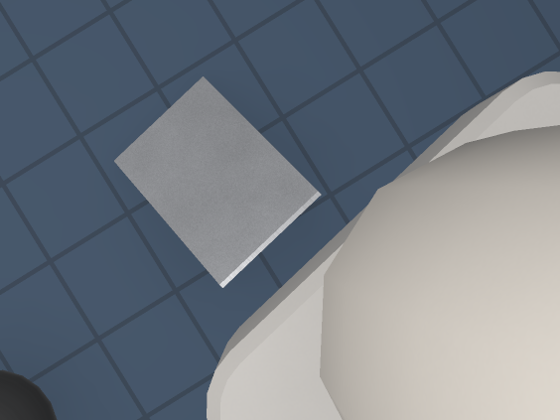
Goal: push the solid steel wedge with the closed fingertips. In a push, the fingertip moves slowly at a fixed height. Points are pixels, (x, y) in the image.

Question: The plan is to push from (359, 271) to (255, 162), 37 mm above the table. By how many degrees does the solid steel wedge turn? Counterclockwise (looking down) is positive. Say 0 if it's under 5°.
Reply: 23
